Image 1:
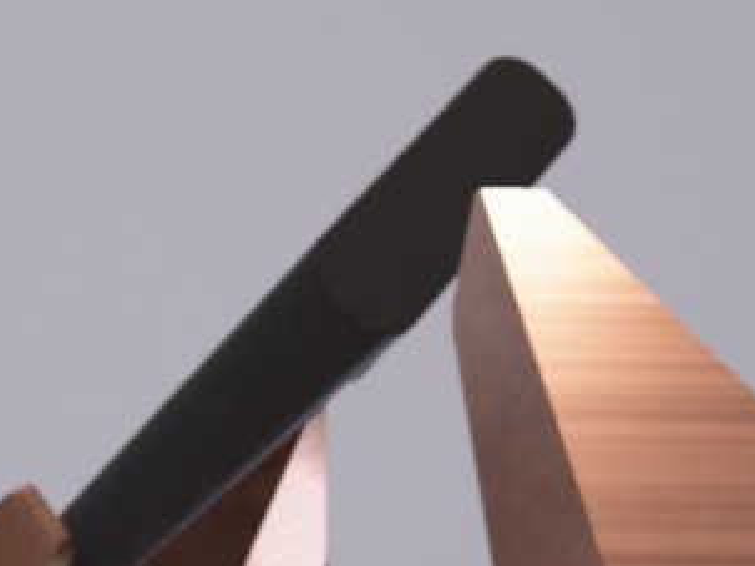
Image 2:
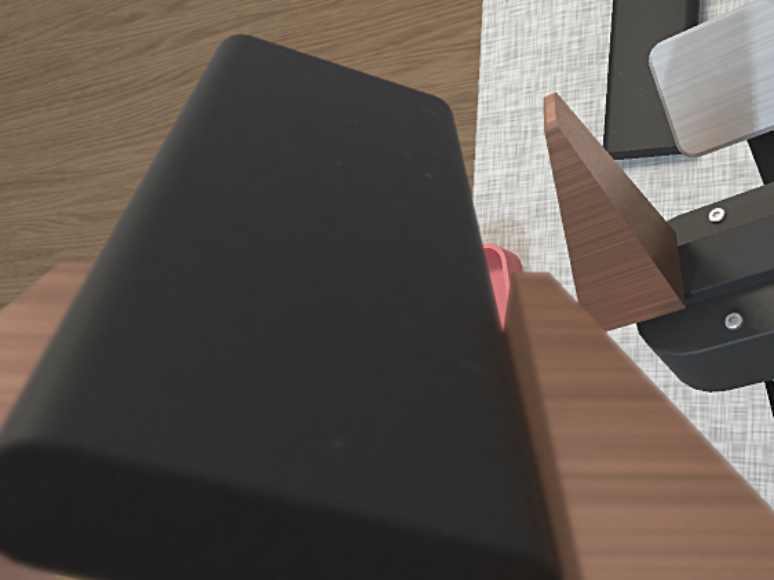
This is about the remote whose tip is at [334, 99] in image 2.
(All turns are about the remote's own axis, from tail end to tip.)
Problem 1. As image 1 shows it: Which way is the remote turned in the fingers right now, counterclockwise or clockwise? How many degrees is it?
17 degrees counterclockwise
